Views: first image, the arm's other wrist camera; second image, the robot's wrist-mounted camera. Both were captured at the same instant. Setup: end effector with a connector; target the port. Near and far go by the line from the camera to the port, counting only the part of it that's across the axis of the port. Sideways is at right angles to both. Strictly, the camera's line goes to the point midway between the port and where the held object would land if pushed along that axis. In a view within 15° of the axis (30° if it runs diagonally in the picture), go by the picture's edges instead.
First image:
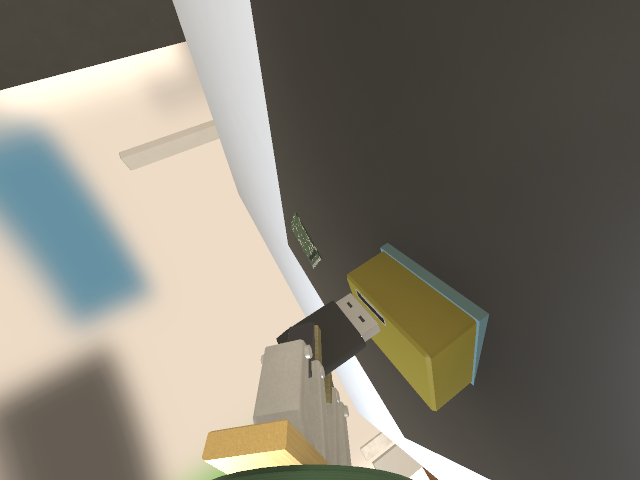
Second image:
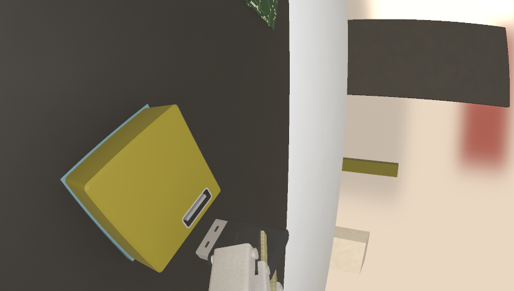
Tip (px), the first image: (364, 310)
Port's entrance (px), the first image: (369, 306)
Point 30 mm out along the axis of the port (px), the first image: (325, 337)
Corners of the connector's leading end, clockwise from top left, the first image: (350, 292), (378, 323), (381, 331), (353, 300)
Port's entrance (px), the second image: (197, 207)
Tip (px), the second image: (208, 238)
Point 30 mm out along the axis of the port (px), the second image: (240, 216)
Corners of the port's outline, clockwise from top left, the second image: (206, 188), (211, 196), (188, 227), (182, 219)
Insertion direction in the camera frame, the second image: [-0.85, -0.02, 0.53]
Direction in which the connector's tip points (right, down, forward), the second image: [-0.86, -0.01, 0.52]
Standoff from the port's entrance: 8 mm
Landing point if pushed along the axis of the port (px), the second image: (198, 235)
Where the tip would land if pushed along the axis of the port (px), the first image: (376, 302)

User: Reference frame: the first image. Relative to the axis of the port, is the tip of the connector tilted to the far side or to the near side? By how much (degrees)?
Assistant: Near side, 1°

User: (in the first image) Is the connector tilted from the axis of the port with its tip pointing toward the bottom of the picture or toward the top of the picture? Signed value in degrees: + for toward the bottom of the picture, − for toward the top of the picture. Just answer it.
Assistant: 1

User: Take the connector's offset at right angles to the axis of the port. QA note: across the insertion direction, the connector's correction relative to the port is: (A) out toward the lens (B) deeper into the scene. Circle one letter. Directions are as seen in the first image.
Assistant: B

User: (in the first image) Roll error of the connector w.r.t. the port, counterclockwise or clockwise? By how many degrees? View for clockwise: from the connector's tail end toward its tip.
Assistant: Counterclockwise, 3°

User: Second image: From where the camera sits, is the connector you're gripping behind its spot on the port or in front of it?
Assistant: Behind

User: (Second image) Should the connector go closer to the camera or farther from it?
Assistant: Closer
